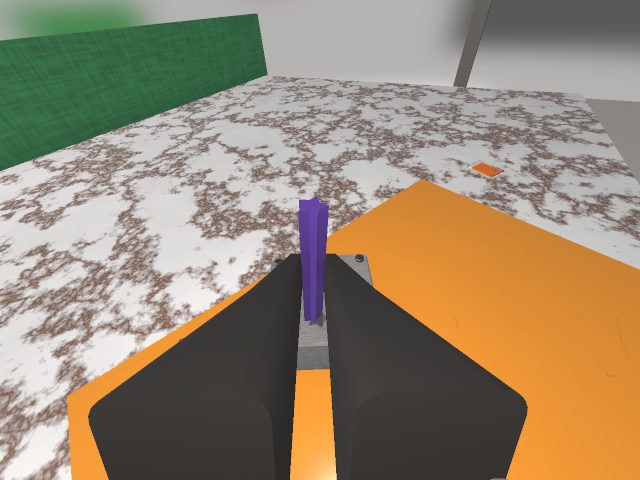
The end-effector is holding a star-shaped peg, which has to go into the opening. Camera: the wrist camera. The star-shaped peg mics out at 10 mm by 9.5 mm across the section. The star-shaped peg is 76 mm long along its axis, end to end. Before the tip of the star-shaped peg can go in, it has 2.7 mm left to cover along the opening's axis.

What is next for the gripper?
Swing the star-shaped peg's rear end 4 degrees left and 5 degrees away from the camera, pivoting on its tip. Move the star-shaped peg 2.9 mm right. Then slide it straight in.
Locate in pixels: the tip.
(312, 315)
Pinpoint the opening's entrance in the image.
(318, 318)
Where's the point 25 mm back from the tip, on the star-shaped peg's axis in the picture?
(312, 291)
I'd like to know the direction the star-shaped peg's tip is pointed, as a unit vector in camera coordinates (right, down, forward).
[-0.02, 0.67, 0.74]
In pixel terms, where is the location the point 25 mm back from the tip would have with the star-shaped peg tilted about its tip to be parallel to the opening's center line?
(308, 287)
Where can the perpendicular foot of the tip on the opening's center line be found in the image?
(318, 315)
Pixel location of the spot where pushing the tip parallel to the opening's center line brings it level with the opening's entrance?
(312, 318)
